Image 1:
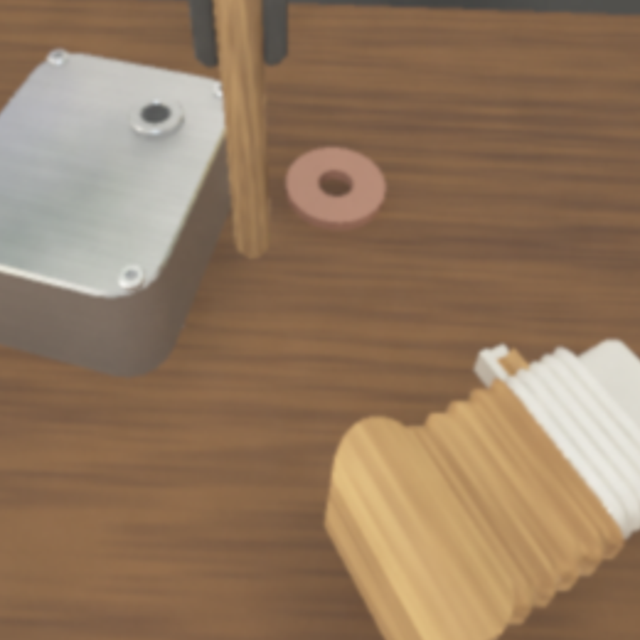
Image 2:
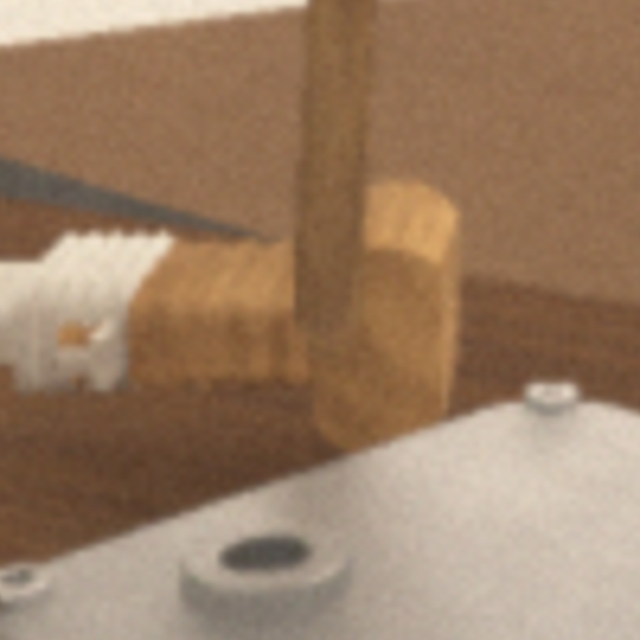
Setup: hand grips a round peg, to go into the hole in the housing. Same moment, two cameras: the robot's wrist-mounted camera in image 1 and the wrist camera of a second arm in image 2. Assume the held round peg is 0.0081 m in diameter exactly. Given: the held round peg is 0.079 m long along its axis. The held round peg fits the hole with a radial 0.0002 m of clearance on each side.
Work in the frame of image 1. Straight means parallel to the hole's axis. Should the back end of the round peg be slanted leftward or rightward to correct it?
It should be slanted rightward.

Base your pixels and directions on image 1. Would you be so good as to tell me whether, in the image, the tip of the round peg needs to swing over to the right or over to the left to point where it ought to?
It needs to swing 2.4° over to the left.

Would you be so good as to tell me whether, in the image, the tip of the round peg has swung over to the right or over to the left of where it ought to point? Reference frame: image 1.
It has swung 2.4° over to the right.

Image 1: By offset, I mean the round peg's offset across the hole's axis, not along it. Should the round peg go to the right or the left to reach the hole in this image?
The left

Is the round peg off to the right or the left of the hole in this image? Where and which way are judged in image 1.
The right

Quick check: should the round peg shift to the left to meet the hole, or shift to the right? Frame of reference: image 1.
It should shift to the left.

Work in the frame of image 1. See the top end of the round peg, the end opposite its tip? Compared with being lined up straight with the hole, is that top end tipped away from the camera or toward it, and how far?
Toward the camera, 2.6 degrees.

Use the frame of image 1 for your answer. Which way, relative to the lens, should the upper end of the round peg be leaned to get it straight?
Away from the lens

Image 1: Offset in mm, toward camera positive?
50 mm

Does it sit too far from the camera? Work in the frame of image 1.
No.
